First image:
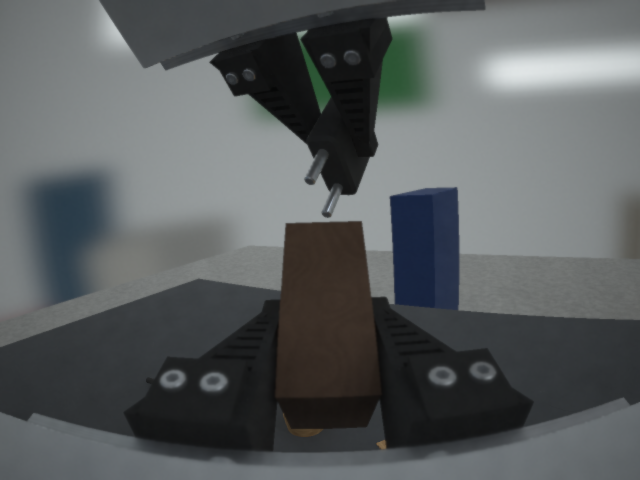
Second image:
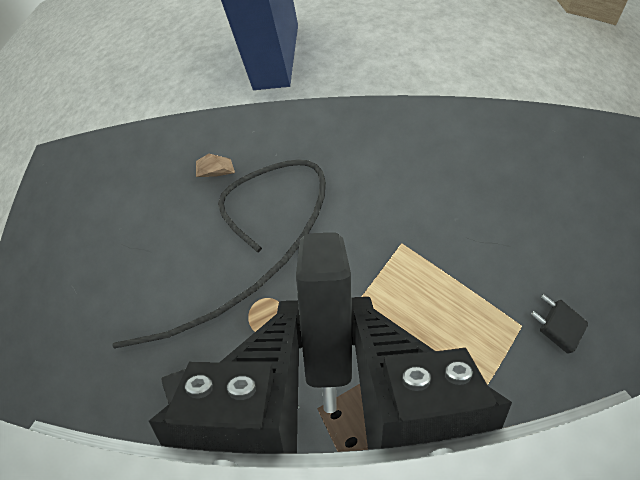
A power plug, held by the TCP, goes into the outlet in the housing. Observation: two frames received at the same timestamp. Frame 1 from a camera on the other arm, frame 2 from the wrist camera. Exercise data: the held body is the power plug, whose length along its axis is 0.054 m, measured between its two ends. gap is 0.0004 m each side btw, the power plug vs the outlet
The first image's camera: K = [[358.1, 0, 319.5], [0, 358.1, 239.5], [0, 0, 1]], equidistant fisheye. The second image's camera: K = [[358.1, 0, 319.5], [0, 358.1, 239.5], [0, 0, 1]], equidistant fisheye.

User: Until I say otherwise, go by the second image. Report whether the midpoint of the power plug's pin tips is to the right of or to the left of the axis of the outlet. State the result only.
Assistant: Right
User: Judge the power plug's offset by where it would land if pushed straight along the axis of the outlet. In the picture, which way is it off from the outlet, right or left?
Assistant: right
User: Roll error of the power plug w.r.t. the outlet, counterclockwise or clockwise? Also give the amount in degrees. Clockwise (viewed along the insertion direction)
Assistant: Clockwise, 17.0°
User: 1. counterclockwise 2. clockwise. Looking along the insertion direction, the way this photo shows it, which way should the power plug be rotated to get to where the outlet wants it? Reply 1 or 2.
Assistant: 1
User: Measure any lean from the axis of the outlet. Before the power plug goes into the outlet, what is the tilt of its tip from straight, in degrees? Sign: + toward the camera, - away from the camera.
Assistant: -11.5°
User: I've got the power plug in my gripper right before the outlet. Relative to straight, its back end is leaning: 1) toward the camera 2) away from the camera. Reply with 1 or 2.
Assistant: 1
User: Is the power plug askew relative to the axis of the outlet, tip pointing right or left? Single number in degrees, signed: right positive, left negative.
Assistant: -20.2
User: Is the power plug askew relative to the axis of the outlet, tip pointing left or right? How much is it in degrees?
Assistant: Left, 20.2°
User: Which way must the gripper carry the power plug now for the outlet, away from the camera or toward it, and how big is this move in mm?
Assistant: Away from the camera, 4.4 mm.
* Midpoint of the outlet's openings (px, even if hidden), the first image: (308, 254)
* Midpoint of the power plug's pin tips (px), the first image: (317, 199)
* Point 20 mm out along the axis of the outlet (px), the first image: (308, 213)
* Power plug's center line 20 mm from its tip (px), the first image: (334, 162)
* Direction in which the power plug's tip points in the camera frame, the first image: [-0.34, 0.81, -0.48]
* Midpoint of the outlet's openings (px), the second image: (343, 427)
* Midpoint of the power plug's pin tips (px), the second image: (329, 390)
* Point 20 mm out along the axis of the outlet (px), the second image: (321, 395)
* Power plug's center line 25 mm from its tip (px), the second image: (326, 333)
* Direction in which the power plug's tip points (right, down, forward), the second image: [0.05, 0.94, 0.34]
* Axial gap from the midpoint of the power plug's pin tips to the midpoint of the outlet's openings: 23.3 mm
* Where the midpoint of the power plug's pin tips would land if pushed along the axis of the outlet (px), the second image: (354, 429)
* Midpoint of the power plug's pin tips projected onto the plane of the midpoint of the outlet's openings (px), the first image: (318, 245)
